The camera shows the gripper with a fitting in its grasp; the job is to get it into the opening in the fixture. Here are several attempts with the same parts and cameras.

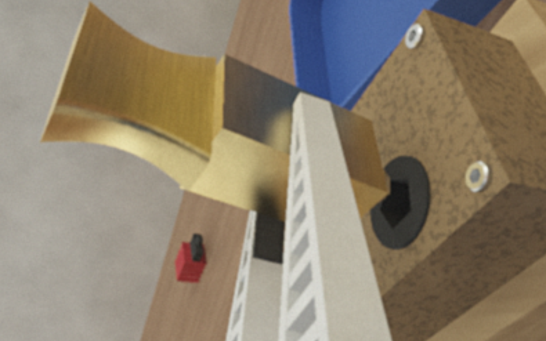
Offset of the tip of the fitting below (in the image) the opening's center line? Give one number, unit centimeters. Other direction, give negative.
-0.23
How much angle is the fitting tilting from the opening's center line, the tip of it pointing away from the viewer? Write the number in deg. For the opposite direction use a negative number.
2

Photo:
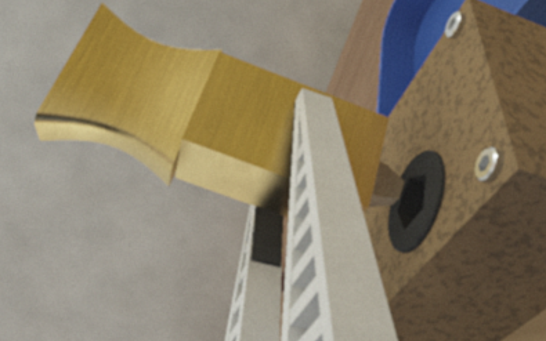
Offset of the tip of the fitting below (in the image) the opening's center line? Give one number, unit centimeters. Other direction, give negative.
-0.10
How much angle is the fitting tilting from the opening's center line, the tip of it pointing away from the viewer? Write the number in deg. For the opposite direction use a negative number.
-5

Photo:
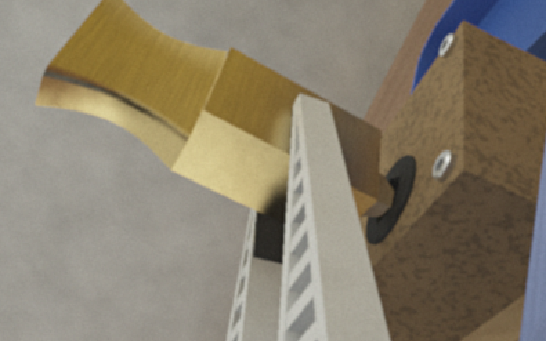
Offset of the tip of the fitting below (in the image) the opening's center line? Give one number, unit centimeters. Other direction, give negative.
0.11
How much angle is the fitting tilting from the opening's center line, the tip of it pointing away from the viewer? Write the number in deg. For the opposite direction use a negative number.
8

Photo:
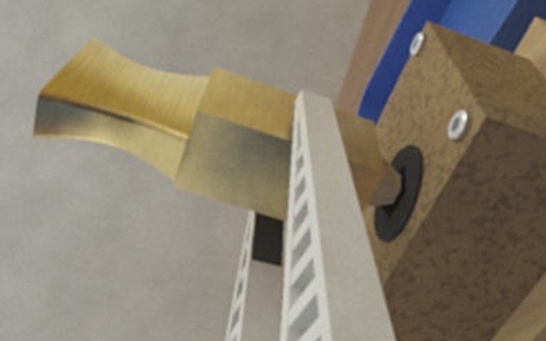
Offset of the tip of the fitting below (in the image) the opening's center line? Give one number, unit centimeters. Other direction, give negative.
-0.07
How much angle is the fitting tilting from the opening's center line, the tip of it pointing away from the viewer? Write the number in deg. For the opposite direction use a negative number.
0

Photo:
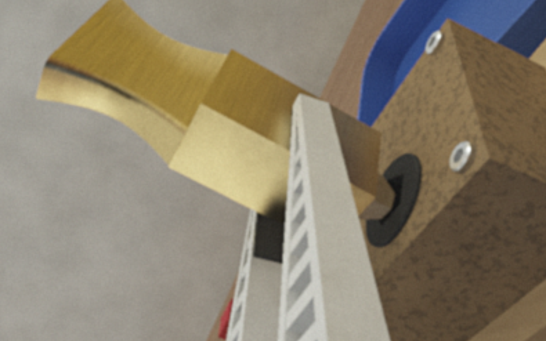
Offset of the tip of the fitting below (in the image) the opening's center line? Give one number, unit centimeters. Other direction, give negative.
0.18
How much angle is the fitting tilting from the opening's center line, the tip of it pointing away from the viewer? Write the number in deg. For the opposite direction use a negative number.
-2

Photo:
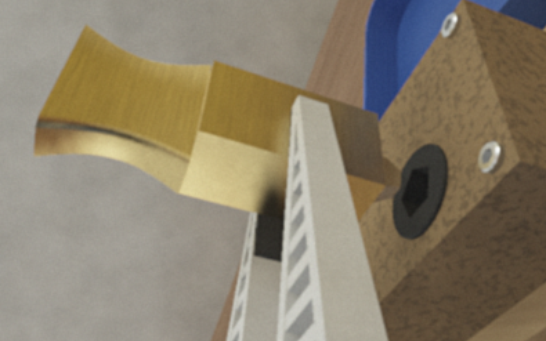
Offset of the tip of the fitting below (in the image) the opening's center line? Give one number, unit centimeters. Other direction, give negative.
0.00
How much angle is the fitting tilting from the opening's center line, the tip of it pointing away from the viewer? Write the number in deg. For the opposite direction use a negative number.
0
